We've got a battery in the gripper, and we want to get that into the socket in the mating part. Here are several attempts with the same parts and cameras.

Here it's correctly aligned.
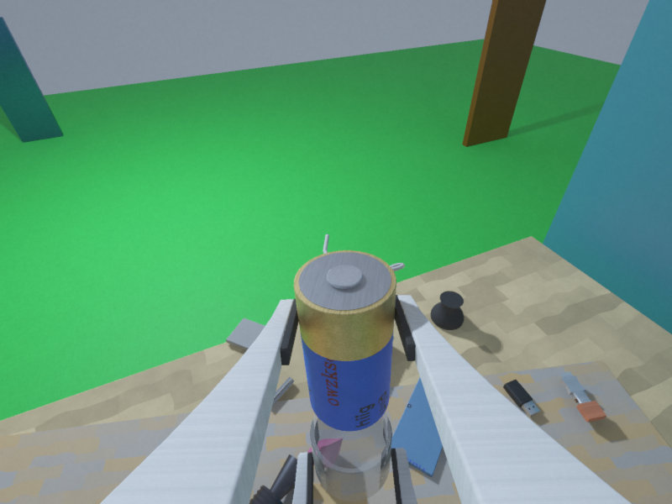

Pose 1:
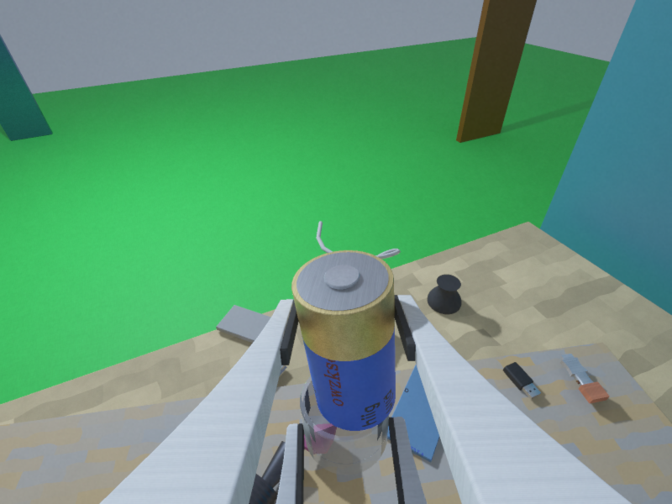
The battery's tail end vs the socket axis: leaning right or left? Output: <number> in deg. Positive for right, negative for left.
-3
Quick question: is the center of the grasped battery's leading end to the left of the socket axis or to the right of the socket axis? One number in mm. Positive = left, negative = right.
-4.7
